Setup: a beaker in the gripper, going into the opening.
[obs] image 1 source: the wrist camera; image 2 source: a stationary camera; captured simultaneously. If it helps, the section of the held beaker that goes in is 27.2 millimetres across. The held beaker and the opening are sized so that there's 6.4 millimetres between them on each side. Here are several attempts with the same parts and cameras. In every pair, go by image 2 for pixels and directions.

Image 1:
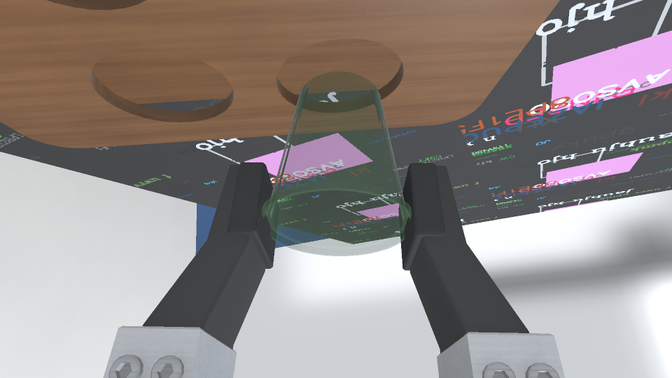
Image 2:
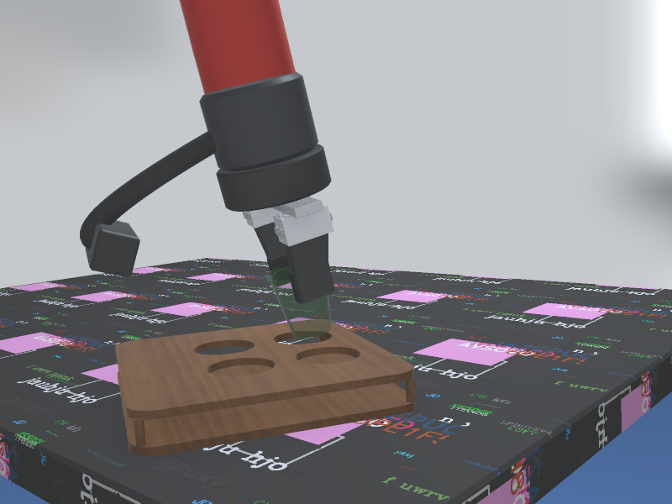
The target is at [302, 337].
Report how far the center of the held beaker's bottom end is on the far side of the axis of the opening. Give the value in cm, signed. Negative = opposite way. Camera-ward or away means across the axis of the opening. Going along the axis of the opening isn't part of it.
+0.2

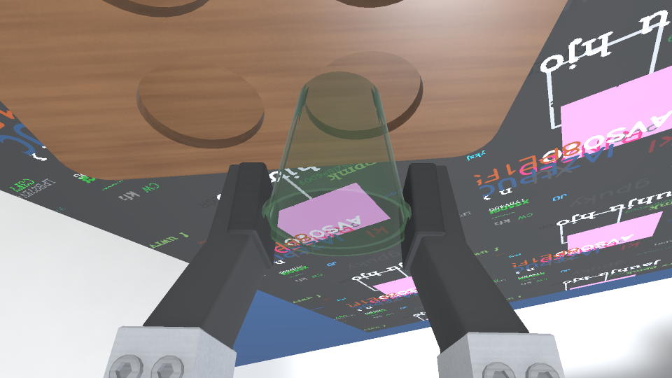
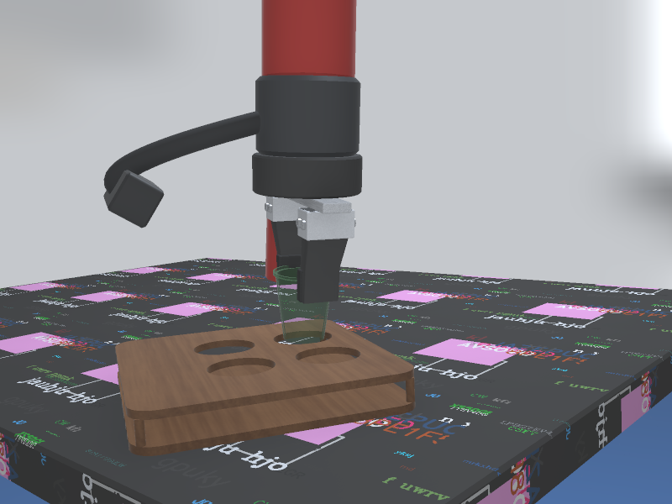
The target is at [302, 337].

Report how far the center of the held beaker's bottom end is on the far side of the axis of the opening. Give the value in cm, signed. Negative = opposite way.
-0.9

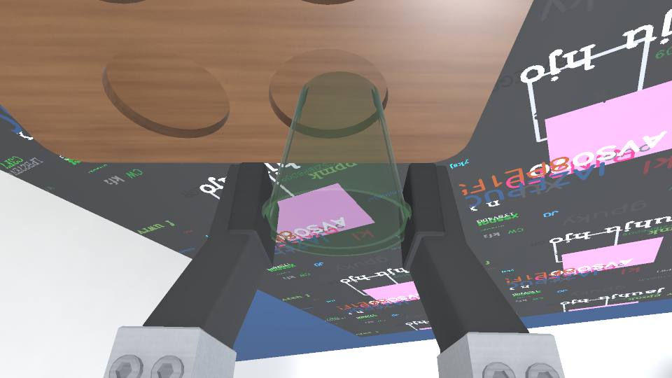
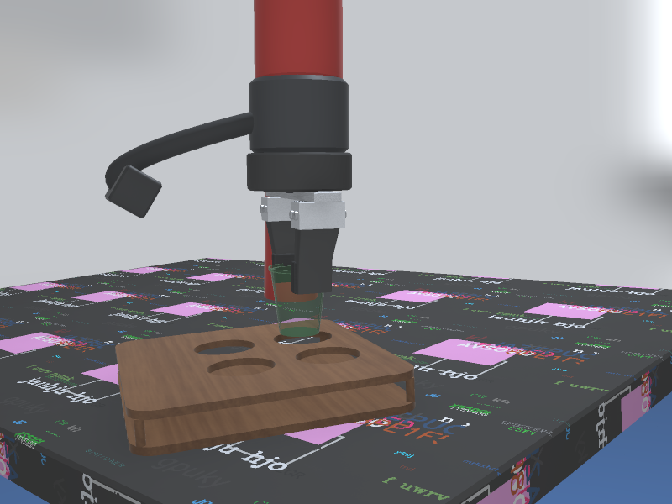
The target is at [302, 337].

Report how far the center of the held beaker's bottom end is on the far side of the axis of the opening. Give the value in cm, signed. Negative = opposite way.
+0.3

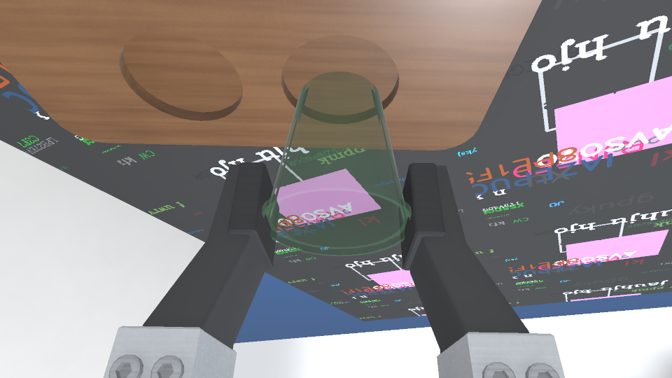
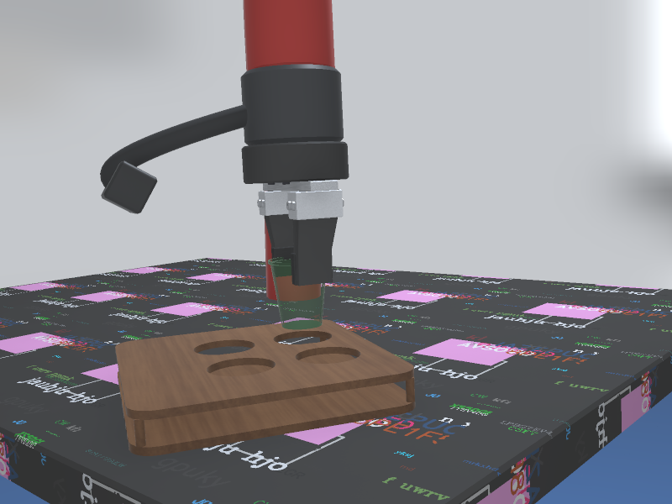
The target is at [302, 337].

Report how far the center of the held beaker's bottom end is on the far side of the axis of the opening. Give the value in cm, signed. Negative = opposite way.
0.0

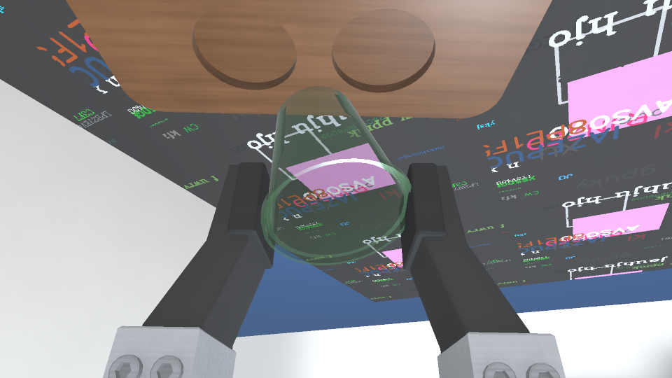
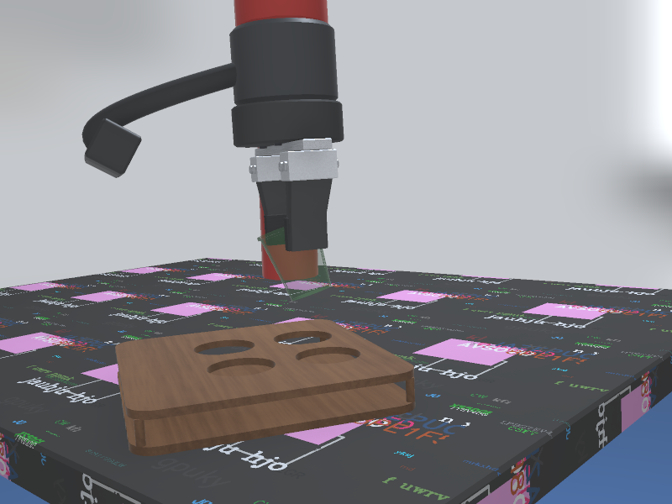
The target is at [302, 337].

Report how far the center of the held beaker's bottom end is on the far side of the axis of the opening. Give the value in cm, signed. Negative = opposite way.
-2.3

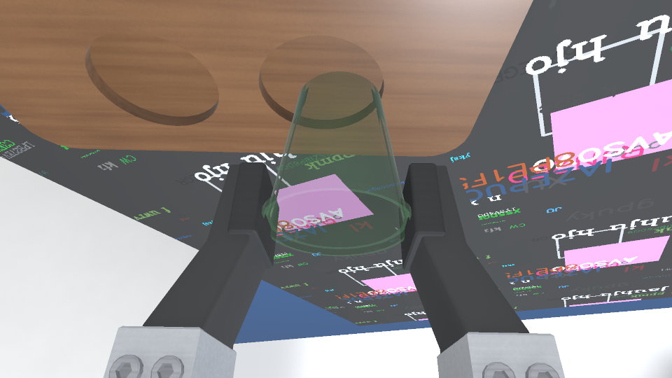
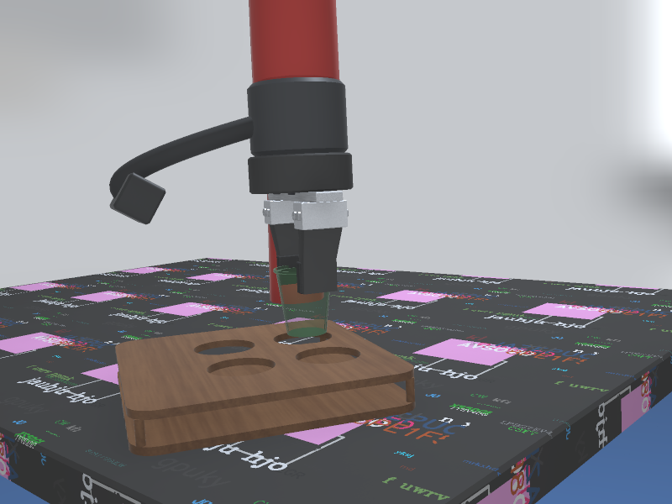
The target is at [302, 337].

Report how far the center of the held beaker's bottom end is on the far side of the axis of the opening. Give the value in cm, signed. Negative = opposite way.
+0.7
